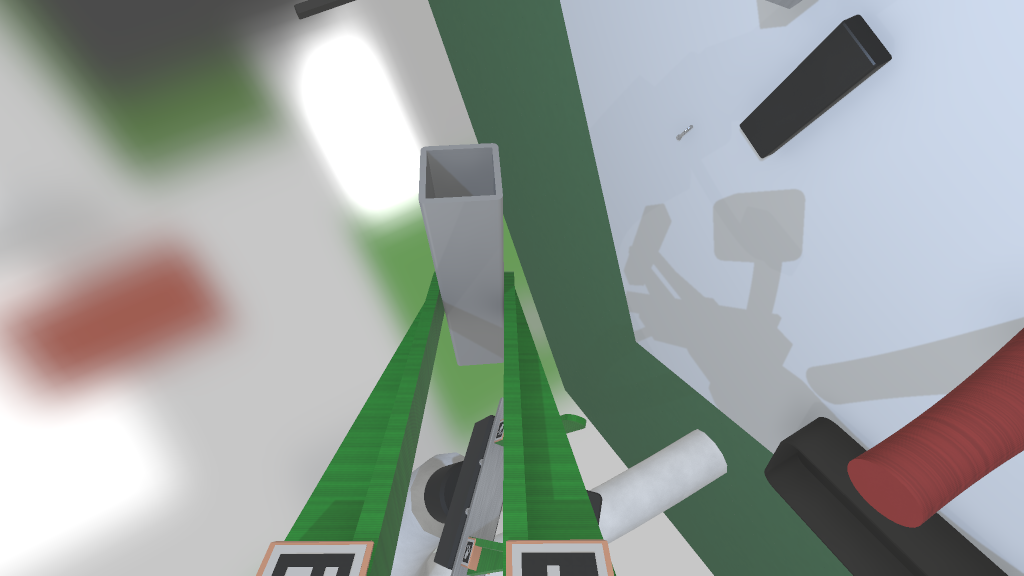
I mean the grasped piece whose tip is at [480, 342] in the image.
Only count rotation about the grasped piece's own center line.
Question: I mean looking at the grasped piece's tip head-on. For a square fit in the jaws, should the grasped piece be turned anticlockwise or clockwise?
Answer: Anticlockwise
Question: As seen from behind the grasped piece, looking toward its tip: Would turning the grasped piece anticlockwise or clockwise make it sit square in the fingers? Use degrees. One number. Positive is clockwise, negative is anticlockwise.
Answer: 4
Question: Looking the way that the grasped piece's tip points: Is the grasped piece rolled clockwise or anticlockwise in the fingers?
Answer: Anticlockwise
